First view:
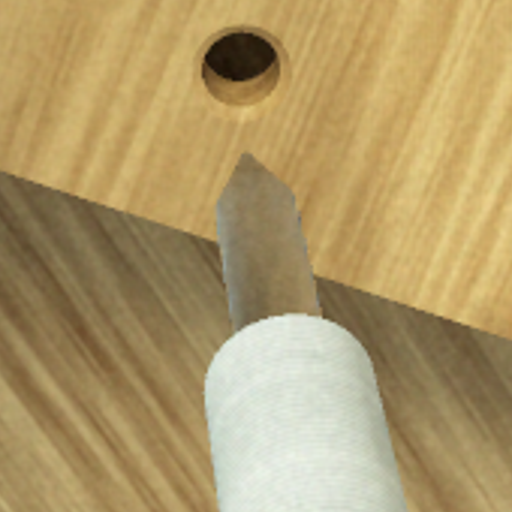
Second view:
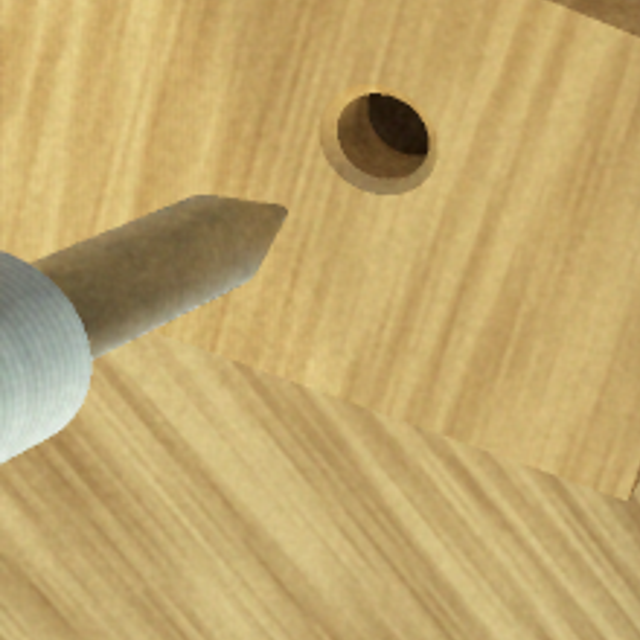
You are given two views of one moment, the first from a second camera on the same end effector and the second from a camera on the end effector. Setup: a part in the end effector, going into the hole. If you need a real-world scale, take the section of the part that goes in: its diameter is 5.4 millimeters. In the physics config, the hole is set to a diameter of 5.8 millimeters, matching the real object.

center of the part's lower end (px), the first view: [246, 157]
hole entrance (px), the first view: [241, 73]
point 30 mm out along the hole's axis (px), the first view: [249, 236]
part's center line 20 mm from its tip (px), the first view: [273, 302]
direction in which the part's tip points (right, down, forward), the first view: [-0.02, -0.57, 0.82]
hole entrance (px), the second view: [378, 140]
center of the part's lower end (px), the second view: [281, 211]
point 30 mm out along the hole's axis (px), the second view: [183, 289]
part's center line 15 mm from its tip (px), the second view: [149, 271]
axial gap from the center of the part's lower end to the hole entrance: 16.3 mm
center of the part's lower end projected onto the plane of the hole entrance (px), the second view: [377, 138]
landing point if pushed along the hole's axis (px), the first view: [242, 75]
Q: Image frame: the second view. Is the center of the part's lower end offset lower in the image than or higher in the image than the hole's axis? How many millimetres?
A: 0.1 mm higher
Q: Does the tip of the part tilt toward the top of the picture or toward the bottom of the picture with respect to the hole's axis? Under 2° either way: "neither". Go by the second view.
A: down
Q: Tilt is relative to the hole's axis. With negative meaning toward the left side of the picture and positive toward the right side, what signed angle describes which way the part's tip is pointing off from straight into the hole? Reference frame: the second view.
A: +3°
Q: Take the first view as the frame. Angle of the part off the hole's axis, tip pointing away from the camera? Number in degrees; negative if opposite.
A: -5
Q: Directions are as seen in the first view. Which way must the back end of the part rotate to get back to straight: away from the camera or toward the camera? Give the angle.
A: Toward the camera, 5°
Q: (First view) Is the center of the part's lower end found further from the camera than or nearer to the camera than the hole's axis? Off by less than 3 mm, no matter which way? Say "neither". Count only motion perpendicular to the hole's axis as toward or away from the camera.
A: neither
